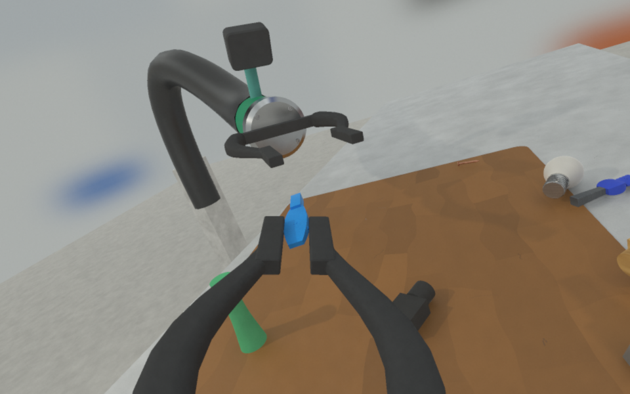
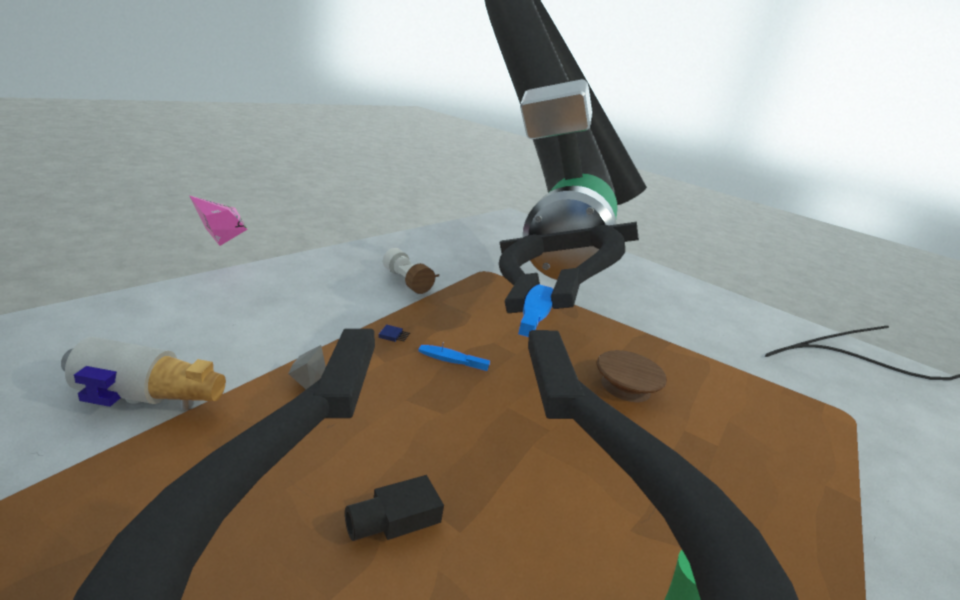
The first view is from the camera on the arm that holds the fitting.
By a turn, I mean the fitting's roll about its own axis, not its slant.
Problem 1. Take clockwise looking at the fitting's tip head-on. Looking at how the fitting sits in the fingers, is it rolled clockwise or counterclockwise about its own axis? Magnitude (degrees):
22° clockwise
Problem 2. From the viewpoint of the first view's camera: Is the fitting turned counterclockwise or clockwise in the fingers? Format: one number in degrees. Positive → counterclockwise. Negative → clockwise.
22
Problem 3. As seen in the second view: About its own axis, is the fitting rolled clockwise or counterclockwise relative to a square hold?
Clockwise
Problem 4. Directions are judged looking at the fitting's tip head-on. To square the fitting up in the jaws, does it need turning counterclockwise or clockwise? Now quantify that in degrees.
22° counterclockwise
